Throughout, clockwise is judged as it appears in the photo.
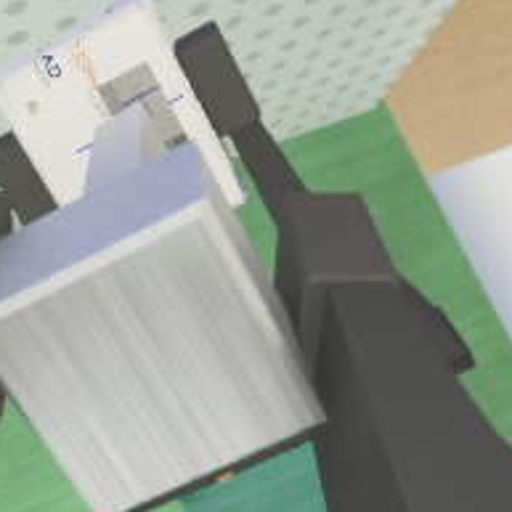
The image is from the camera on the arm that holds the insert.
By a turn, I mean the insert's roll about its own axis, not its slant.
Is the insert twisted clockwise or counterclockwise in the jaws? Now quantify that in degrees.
29° counterclockwise
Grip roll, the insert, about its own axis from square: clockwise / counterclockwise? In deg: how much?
29° counterclockwise
